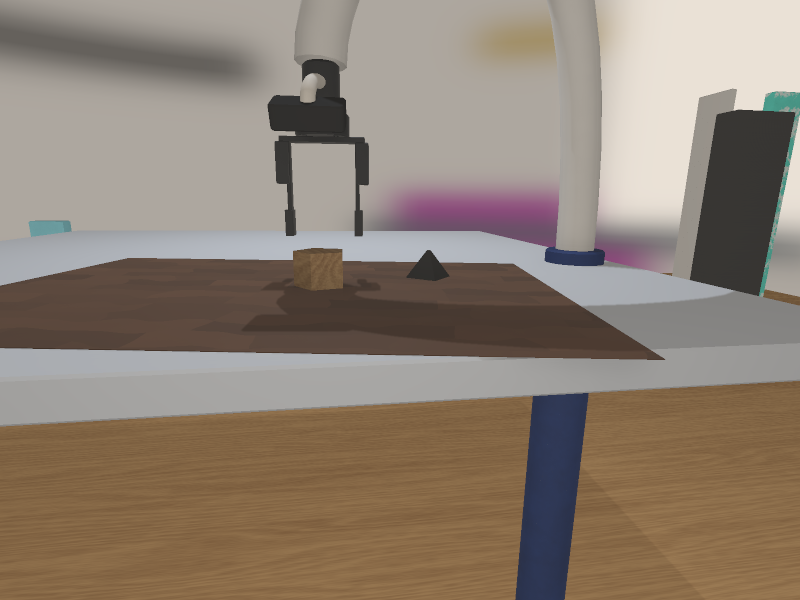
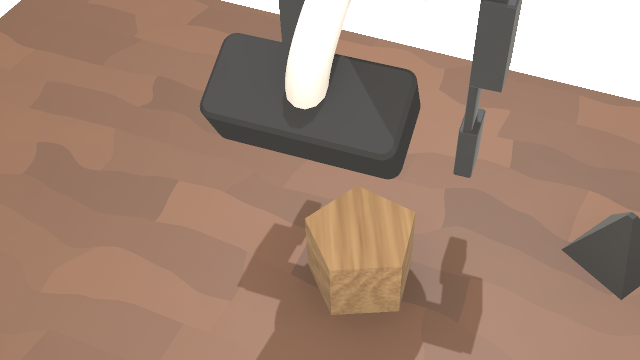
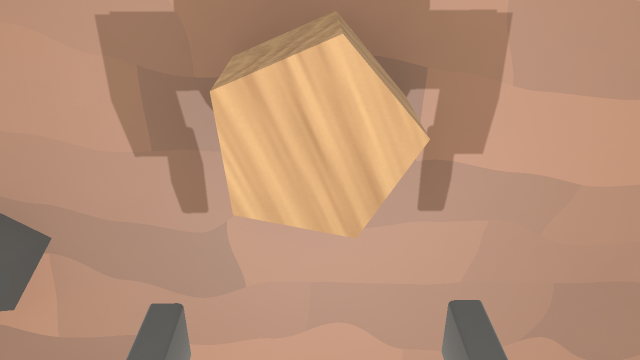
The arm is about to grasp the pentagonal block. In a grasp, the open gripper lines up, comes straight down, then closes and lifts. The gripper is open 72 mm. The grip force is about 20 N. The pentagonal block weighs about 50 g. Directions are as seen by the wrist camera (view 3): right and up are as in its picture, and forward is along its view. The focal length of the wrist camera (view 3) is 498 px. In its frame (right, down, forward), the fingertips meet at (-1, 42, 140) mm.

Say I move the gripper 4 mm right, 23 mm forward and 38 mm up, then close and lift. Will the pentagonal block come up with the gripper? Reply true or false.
true

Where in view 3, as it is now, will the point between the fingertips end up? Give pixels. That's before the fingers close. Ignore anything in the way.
(329, 192)

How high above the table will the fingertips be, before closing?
14 mm

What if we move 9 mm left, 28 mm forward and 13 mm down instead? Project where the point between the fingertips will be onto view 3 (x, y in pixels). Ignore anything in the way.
(291, 341)

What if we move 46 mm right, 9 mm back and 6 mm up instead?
(490, 314)

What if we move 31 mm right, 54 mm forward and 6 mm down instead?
(396, 302)
